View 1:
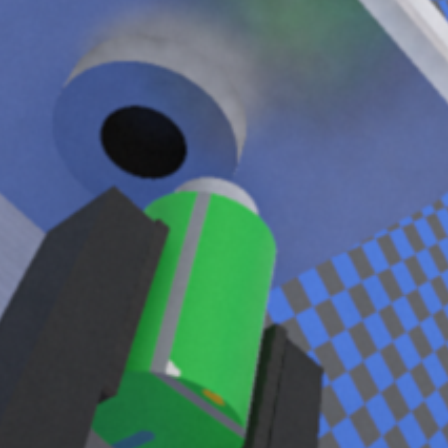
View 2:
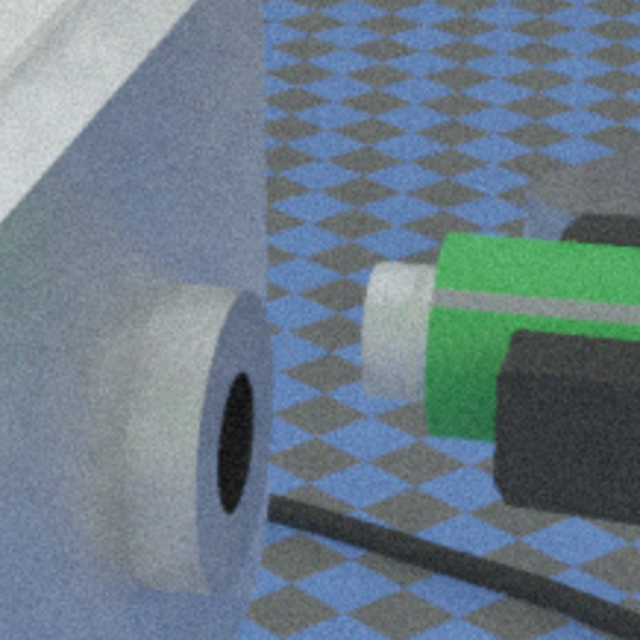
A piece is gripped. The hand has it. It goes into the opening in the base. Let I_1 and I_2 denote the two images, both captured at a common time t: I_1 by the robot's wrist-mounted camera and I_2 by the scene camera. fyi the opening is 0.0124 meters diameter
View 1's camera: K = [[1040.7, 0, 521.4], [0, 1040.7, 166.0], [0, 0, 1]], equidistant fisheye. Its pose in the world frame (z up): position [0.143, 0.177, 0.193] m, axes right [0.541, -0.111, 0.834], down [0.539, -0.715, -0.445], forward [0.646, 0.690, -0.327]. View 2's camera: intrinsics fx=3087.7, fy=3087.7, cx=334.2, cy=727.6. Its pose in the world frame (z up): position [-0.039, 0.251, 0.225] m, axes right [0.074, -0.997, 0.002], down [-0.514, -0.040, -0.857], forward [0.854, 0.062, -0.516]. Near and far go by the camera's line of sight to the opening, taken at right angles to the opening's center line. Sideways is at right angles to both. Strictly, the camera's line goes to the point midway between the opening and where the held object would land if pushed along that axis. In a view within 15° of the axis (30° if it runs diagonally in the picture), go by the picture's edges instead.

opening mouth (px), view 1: (143, 143)
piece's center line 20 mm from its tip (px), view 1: (184, 331)
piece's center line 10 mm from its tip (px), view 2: (486, 339)

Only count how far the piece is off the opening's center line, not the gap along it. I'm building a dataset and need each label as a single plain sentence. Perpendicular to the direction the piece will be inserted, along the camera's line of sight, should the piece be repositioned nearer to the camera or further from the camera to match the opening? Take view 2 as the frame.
It should be repositioned nearer to the camera.

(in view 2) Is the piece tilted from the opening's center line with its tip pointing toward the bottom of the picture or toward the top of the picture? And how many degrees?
1° down
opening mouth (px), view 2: (236, 443)
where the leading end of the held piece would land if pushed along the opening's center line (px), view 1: (229, 162)
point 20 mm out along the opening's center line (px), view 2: (464, 467)
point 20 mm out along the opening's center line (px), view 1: (101, 244)
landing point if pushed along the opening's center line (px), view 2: (262, 318)
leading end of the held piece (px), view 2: (372, 329)
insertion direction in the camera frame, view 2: [-0.97, -0.12, 0.20]
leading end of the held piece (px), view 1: (214, 210)

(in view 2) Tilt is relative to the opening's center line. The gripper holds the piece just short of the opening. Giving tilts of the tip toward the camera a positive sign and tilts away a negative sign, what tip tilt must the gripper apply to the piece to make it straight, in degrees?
-2°

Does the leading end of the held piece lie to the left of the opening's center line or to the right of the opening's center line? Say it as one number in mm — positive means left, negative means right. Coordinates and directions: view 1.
-11.8

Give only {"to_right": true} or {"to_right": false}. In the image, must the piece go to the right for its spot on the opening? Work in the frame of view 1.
{"to_right": false}
